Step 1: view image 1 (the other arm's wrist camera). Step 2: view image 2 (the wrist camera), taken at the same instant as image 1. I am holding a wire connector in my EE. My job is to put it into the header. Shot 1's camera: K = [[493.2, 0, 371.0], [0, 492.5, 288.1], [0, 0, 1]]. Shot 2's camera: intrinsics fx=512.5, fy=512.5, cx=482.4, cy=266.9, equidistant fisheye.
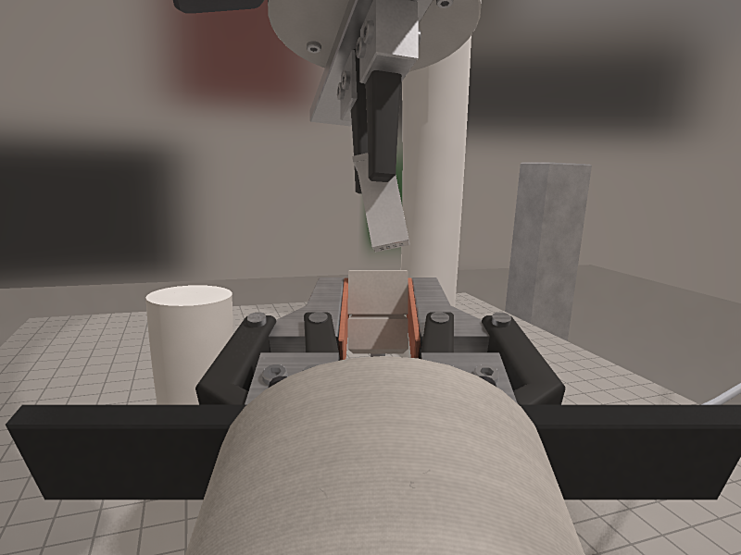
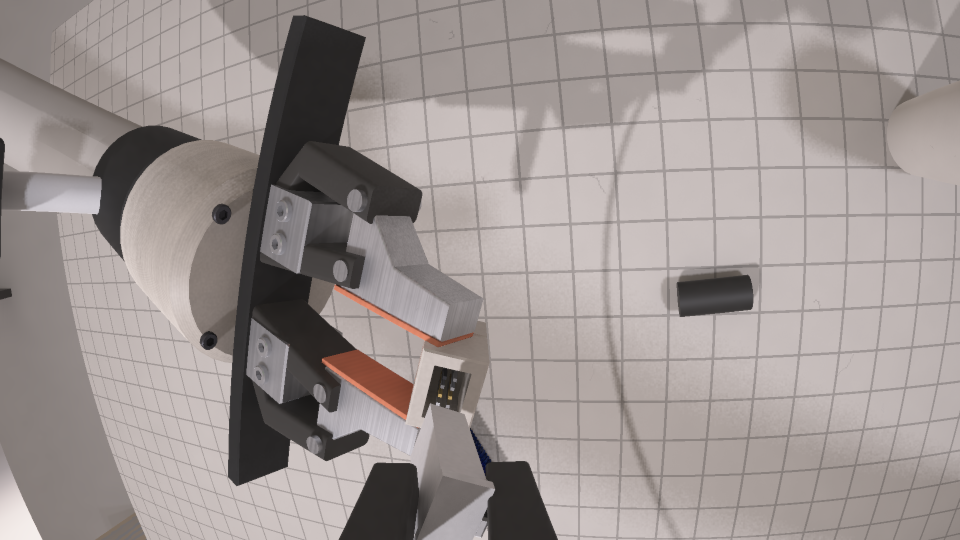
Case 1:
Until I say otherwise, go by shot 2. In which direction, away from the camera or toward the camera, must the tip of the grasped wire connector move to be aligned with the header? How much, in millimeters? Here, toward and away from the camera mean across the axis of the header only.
4 mm toward

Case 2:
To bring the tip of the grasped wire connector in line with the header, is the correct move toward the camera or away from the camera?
Toward
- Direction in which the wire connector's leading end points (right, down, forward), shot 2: [-0.15, -0.08, 0.99]
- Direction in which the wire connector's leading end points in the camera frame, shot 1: [0.18, 0.97, -0.15]
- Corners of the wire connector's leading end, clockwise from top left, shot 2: [430, 402], [464, 413], [443, 465], [410, 455]
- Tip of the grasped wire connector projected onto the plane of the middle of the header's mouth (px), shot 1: [391, 272]
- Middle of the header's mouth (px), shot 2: [445, 396]
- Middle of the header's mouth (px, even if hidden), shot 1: [377, 272]
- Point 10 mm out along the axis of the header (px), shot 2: [443, 423]

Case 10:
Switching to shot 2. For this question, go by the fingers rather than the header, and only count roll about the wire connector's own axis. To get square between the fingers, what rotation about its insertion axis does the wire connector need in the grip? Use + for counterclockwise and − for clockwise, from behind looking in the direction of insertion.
22°

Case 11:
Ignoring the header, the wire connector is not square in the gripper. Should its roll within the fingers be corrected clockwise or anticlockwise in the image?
Anticlockwise

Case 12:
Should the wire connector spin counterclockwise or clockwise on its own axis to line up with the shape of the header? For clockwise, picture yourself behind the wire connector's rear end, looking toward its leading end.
Counterclockwise
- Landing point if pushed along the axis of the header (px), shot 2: [439, 413]
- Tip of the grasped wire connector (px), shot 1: [391, 246]
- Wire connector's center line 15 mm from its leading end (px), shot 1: [382, 199]
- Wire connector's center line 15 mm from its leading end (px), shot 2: [443, 472]

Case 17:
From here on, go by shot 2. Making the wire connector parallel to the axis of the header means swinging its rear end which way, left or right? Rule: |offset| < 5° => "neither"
Left

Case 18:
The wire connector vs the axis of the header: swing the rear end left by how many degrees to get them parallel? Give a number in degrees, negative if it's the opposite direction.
6
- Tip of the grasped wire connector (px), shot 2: [437, 434]

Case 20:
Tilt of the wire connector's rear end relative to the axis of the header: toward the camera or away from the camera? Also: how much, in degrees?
10° toward
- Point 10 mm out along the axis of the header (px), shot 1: [377, 239]
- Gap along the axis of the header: 8 mm

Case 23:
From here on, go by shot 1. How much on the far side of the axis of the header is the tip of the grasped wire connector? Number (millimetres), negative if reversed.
0

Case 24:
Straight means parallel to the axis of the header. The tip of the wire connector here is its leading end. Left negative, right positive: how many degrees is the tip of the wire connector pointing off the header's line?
11°
